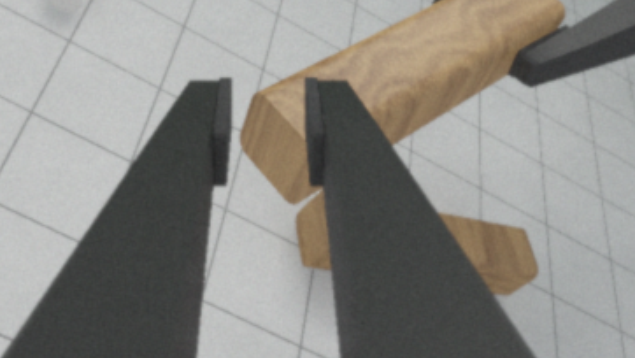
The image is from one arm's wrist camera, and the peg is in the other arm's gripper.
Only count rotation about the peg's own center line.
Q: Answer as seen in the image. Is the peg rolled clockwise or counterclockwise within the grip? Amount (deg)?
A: 8° clockwise
